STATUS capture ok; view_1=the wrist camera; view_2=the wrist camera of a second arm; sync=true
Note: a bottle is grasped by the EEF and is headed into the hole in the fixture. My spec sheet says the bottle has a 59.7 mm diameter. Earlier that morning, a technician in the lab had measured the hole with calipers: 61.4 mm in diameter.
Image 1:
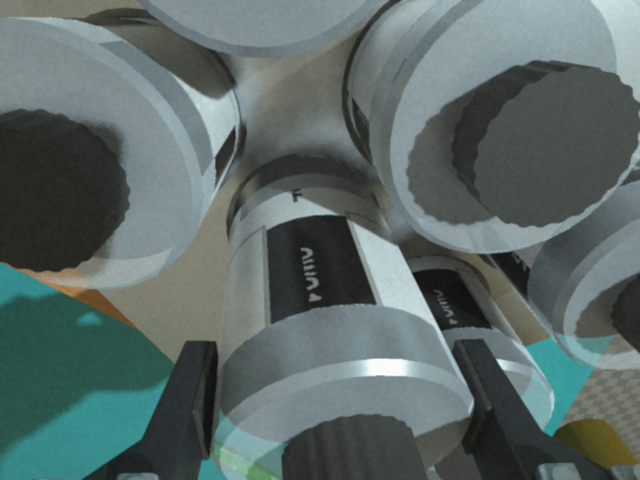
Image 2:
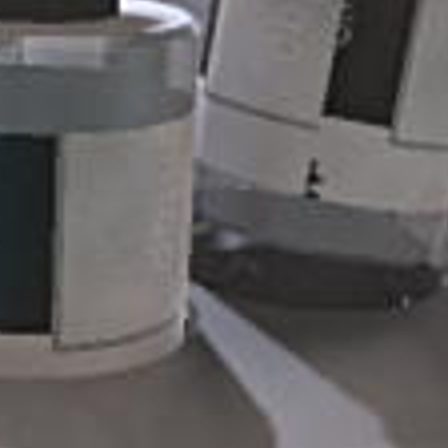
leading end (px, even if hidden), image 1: [307, 240]
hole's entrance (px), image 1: [307, 231]
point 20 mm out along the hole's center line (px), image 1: [308, 258]
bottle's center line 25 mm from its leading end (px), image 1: [316, 284]
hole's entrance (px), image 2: [306, 257]
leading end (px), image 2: [307, 223]
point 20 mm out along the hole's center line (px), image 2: [313, 170]
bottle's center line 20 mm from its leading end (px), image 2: [326, 135]
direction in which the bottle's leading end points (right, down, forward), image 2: [-0.17, 0.95, 0.26]
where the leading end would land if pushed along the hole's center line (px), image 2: [304, 257]
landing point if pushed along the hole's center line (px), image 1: [307, 231]
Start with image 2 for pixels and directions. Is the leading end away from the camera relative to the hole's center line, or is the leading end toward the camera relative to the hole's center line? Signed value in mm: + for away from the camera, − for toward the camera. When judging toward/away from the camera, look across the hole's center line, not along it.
0.0
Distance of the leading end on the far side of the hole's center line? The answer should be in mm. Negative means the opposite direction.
0.0
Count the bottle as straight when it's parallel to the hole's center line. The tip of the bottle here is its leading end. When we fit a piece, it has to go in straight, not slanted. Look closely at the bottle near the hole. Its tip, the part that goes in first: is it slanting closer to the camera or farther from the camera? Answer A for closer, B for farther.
A
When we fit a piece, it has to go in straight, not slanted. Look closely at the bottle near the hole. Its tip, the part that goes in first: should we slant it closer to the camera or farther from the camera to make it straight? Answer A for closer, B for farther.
B
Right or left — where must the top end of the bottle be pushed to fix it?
It must be pushed to the left.
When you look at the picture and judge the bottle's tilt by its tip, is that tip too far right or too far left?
The tip is too far left.
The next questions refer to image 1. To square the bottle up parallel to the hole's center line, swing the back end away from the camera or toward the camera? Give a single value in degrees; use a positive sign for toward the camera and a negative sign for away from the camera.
6.6
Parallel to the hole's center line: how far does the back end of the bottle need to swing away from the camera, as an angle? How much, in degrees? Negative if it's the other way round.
-6.6
